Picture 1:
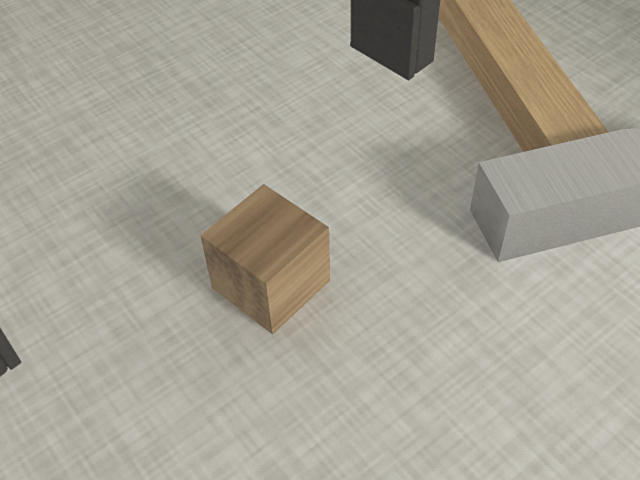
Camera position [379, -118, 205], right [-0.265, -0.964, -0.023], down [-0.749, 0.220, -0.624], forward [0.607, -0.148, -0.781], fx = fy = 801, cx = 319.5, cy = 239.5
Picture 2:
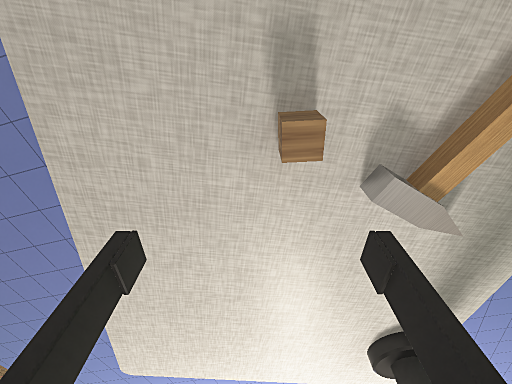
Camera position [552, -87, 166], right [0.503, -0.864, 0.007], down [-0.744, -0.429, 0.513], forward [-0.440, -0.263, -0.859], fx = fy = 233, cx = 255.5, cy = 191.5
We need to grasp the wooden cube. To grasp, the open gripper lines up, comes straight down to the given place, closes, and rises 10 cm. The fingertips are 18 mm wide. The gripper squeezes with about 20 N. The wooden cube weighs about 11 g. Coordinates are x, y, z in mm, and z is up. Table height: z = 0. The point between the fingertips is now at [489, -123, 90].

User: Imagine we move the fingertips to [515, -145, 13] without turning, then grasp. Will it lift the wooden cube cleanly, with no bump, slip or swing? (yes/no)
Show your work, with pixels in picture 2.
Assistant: Open fingertips: [229, 154] and [367, 154]
Their height above the table: 13 mm
Way in: clear.
The fingers overlap it by 13 mm from their tips.
Width at the pads: 26 mm
Once gripped, the pads press on it head-on.
Weight: about 11 g
Center of mass: [299, 135], 11 mm horizontally from the middle of where it's gripped
The pads can hold that.
Answer: yes
